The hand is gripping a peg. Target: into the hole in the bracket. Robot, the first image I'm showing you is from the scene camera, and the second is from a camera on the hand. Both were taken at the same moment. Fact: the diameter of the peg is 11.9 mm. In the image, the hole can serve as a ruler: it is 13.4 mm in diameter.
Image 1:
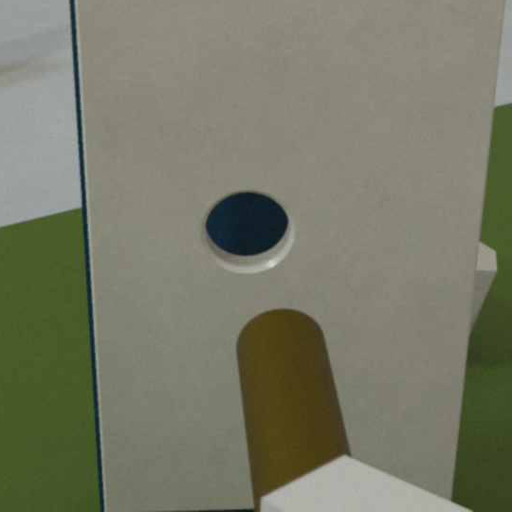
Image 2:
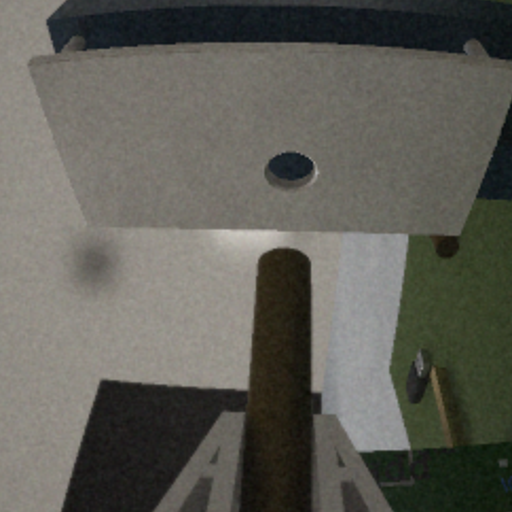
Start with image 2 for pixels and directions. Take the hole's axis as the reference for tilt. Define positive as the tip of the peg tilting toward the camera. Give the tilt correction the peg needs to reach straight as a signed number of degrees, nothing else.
2
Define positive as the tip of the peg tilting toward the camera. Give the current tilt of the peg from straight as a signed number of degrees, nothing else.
-2
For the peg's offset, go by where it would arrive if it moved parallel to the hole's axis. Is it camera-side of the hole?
Yes.
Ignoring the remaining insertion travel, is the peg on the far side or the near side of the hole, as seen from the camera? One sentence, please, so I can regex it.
It is on the near side.
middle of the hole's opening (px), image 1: (247, 232)
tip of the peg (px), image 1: (280, 346)
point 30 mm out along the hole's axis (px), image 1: (255, 337)
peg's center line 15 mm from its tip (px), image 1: (292, 414)
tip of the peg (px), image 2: (284, 265)
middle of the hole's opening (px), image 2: (291, 172)
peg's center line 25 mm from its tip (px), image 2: (281, 367)
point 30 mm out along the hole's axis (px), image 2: (290, 259)
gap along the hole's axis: 34 mm
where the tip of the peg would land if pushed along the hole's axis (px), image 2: (286, 163)
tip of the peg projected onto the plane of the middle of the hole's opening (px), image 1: (268, 224)
